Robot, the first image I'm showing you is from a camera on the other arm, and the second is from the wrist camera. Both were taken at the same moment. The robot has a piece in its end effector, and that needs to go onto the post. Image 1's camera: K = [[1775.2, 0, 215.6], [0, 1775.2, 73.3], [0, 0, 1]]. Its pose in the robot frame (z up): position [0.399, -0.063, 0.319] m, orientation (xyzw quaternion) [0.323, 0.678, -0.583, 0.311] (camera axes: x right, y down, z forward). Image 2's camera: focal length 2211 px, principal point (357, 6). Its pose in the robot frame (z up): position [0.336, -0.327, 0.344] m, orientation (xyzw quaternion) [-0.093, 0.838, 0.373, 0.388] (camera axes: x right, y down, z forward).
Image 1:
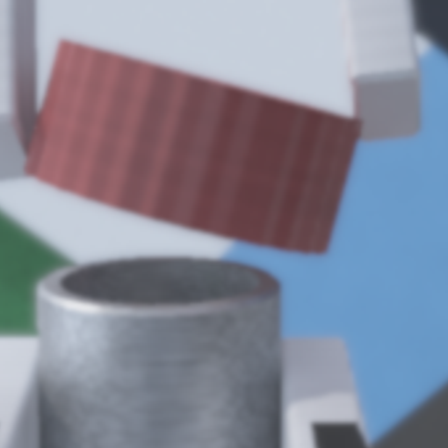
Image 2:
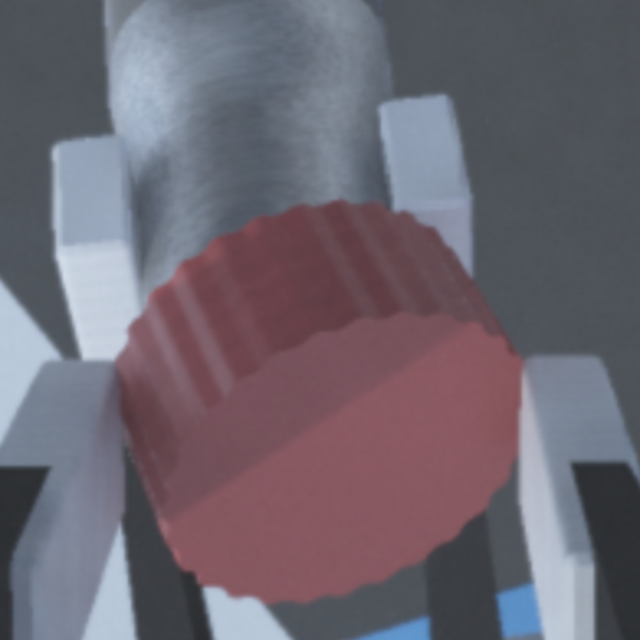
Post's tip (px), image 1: (159, 280)
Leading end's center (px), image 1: (175, 211)
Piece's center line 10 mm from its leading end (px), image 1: (207, 93)
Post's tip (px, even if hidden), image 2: (279, 359)
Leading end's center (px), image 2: (293, 347)
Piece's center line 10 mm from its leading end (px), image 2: (345, 450)
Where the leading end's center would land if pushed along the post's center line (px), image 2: (287, 299)
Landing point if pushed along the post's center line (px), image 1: (176, 261)

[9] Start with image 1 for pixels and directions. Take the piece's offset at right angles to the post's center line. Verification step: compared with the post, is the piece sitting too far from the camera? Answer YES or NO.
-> YES

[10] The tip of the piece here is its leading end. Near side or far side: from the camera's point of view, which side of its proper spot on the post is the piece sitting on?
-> Far side

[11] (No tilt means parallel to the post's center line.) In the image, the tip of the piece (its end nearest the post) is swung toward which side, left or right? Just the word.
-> left

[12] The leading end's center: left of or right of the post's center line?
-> Right

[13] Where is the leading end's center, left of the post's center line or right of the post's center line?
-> Right

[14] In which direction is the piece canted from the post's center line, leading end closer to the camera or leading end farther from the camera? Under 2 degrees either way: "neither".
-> Closer

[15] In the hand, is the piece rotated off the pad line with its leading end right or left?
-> Left
